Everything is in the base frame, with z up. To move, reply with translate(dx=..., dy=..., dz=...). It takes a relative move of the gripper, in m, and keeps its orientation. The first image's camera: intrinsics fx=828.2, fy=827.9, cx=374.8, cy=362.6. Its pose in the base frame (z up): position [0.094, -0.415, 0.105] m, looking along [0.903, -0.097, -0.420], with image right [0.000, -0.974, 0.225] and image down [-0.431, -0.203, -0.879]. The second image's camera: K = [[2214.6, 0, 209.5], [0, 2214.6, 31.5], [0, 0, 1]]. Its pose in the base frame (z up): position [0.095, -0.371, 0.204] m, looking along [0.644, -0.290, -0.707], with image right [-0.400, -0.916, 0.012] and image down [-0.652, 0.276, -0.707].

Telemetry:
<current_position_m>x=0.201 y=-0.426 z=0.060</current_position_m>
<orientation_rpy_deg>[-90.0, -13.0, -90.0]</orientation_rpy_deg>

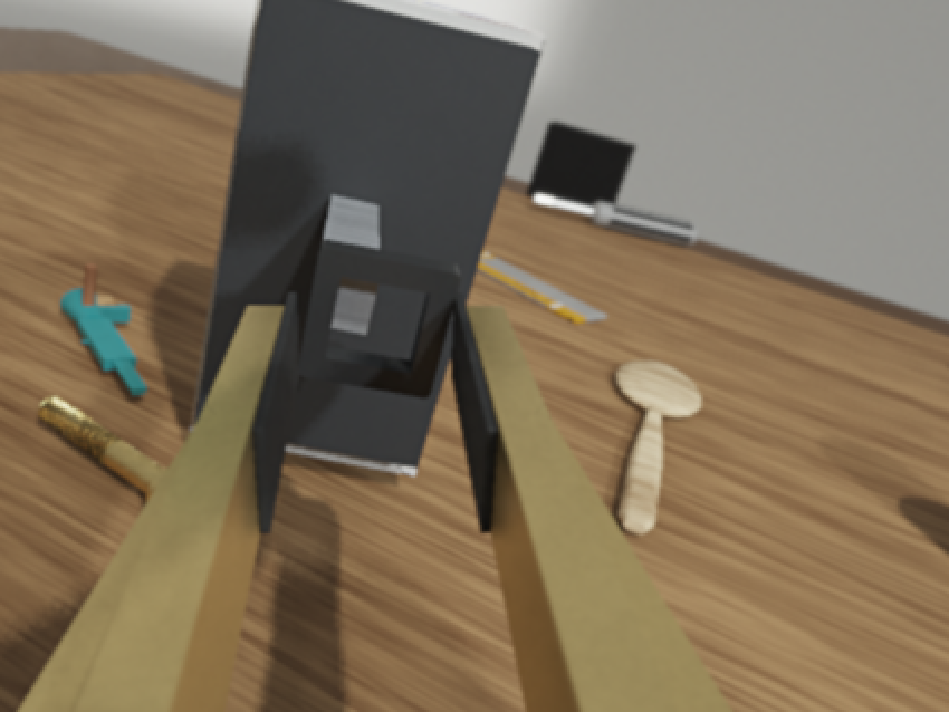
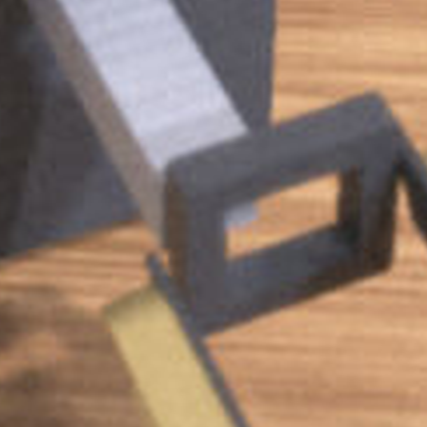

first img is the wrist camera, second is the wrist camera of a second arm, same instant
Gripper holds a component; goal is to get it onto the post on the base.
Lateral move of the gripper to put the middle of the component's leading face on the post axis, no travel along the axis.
translate(dx=0.000, dy=0.005, dz=0.000)
